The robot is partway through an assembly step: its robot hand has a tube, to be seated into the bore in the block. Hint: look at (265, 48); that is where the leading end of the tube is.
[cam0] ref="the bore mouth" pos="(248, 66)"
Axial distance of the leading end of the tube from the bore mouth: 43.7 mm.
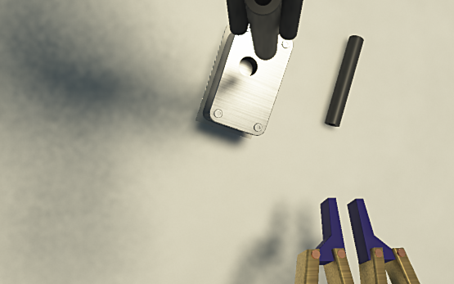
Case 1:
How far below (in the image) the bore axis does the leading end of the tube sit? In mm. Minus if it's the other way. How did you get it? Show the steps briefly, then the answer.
Tip at (265, 48), bore at (248, 66)
Gap along the axis ≈ 43.7 mm
Pushed straight in, it lands at (247, 60)
Its miss has a component of 5.8 px toward the top of the picture
Scale that way ≈ 1.65 px/mm
Offset = 5.8 / 1.65 = 3.5 mm
=> -3.5
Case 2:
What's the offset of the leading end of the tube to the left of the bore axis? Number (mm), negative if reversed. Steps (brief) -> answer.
Tip at (265, 48), bore at (248, 66)
Gap along the axis ≈ 43.7 mm
Pushed straight in, it lands at (247, 60)
Its miss has a component of 1.3 px to the left
Scale that way ≈ 1.58 px/mm
Offset = 1.3 / 1.58 = 0.8 mm
=> 0.8
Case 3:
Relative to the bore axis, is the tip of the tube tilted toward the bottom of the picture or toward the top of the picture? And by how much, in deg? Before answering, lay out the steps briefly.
Tip at (265, 48)
50 mm back along its center line: (264, 17)
If it were straight, that would be at (300, 26)
The difference has a component of 7.8 px toward the top of the picture
At about 2.77 px/mm, that's 7.8 / 2.77 = 2.8 mm
Its back end leans asin(2.8 / 50) = 3° that way, so its tip points toward the bottom of the picture
=> down, 3 degrees
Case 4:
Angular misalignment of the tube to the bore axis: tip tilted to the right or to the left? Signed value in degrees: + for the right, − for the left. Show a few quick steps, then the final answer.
Tip at (265, 48)
50 mm back along its center line: (264, 17)
If it were straight, that would be at (300, 26)
The difference has a component of 35.1 px to the left
At about 2.57 px/mm, that's 35.1 / 2.57 = 13.7 mm
Its back end leans asin(13.7 / 50) = 16° that way, so its tip points to the right
=> 16
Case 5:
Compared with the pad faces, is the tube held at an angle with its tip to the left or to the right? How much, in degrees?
0 degrees
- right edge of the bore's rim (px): (257, 66)
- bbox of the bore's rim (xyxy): [238, 56, 257, 76]
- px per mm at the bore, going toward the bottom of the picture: 1.6
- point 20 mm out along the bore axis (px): (255, 62)
